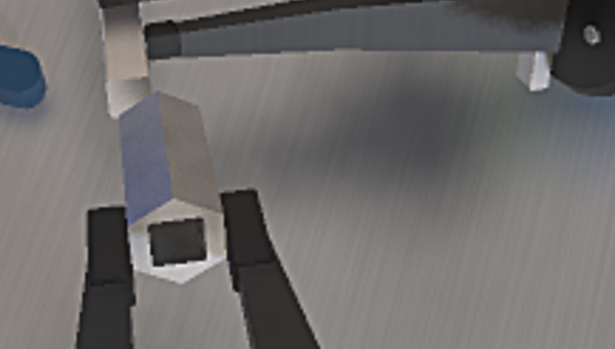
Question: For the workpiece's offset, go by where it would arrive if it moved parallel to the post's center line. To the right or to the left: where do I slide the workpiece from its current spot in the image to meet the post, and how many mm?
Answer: To the left, 5.6 mm
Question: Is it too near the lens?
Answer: No
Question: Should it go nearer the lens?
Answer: Yes
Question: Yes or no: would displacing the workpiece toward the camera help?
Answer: Yes
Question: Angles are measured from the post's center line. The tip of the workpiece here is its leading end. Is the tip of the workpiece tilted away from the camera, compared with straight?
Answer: Yes
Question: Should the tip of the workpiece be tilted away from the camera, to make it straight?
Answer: No
